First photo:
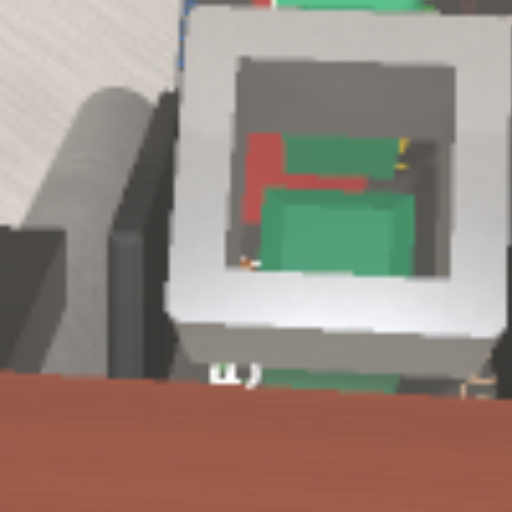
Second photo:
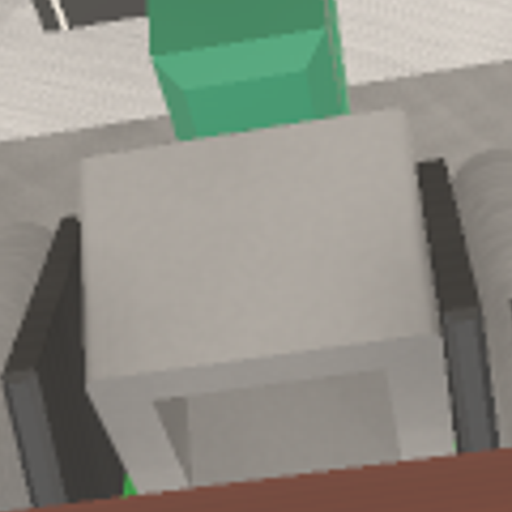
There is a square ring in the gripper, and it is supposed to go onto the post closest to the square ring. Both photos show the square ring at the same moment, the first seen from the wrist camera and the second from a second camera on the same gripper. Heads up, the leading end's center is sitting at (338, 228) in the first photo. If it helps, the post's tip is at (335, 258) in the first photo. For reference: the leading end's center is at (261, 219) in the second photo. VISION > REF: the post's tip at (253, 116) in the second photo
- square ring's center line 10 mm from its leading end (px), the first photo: (340, 195)
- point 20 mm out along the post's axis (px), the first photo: (339, 195)
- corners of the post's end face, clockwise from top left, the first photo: (284, 204), (391, 209), (387, 314), (279, 308)
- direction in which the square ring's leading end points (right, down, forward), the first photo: [0.07, 0.26, 0.96]
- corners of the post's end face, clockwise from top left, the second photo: (183, 90), (305, 70), (319, 141), (204, 159)
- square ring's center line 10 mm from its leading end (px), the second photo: (273, 338)
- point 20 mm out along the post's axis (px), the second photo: (275, 347)
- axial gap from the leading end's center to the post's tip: 9.1 mm
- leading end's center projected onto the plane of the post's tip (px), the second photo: (252, 118)
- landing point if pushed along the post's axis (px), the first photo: (337, 255)
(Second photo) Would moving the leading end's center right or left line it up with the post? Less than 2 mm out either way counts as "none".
none
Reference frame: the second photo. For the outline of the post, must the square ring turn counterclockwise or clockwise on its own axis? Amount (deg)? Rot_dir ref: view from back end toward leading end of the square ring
0°
